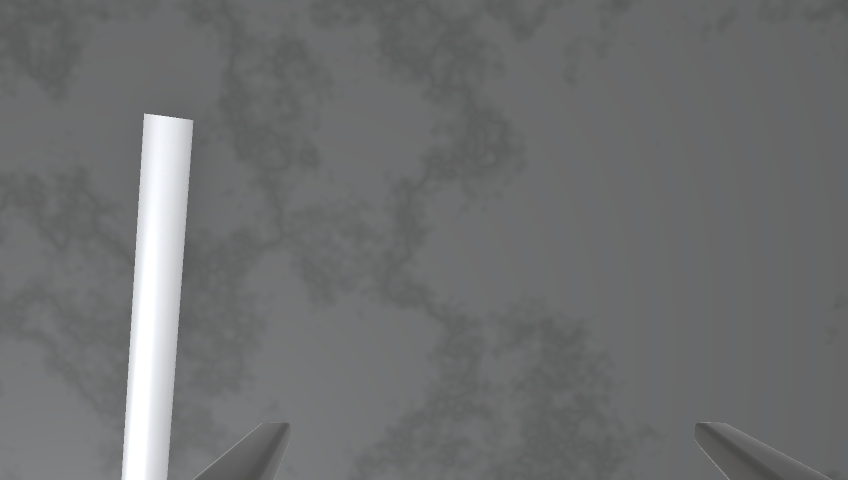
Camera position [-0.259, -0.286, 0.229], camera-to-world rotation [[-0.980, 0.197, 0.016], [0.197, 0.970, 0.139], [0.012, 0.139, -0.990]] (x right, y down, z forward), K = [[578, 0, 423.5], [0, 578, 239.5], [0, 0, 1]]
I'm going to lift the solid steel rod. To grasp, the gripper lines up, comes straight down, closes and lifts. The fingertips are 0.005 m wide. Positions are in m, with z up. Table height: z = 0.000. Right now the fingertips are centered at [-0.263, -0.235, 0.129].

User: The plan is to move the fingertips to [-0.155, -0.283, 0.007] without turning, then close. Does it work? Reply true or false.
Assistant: true

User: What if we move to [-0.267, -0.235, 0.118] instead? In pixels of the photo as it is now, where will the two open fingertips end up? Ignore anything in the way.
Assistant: [323, 399] and [689, 400]

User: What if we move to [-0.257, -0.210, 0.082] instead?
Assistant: [328, 437] and [602, 437]

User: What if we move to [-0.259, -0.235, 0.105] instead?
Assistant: [296, 384] and [625, 384]

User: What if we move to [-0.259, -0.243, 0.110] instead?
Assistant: [280, 358] and [627, 359]

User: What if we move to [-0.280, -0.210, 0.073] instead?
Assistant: [410, 406] and [669, 406]
